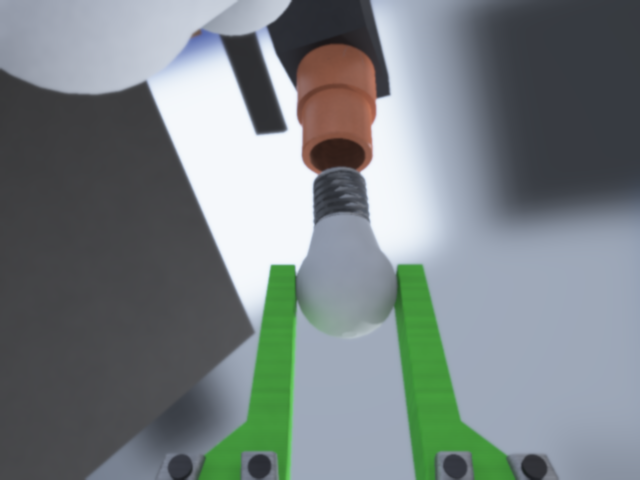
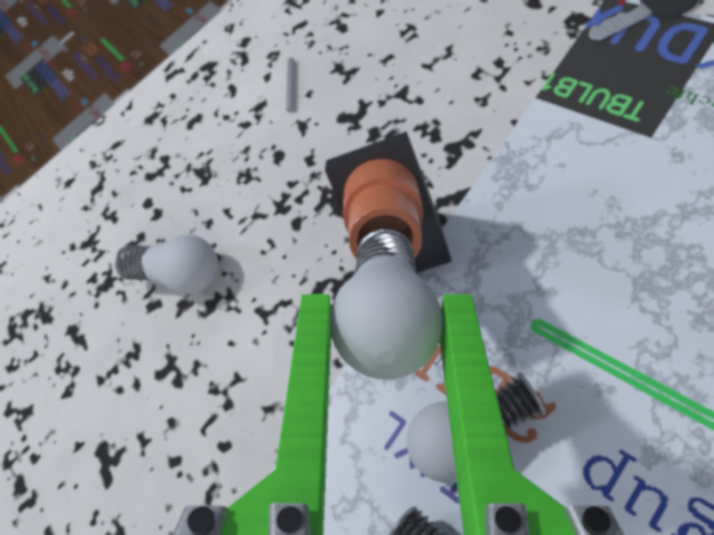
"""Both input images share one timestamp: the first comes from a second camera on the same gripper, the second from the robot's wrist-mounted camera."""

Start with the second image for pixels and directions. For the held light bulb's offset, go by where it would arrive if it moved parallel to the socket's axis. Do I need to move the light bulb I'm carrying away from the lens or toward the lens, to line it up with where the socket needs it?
I need to move it away from the lens.

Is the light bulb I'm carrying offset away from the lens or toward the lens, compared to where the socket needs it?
It's offset toward the lens.

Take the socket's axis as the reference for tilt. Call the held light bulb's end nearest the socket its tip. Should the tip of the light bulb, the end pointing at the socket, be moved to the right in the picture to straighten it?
No

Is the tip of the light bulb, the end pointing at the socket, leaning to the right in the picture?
Yes

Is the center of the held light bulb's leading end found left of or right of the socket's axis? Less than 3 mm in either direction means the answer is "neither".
neither

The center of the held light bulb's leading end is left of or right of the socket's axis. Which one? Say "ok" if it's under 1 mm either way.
ok
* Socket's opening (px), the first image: (337,157)
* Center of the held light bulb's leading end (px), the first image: (339,183)
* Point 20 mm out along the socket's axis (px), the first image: (338,210)
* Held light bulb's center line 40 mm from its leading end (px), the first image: (347,304)
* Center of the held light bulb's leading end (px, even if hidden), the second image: (385,253)
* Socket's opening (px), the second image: (385,240)
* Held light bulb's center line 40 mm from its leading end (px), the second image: (386,335)
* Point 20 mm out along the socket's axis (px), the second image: (388,273)
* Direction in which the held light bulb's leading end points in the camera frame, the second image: [0.04, -0.50, 0.87]
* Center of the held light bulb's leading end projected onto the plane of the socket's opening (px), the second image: (383,238)
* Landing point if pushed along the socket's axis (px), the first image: (338,158)
